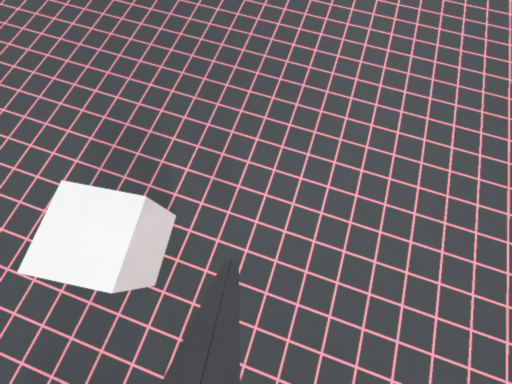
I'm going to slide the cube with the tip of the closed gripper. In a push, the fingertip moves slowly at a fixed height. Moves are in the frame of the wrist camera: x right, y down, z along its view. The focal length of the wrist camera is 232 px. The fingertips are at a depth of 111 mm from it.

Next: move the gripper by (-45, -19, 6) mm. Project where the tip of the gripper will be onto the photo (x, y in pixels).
(143, 221)

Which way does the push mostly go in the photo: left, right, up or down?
left

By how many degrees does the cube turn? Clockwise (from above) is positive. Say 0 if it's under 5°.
-8

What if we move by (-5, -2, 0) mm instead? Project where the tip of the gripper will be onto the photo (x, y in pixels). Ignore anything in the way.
(222, 257)

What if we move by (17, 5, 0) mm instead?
(266, 271)
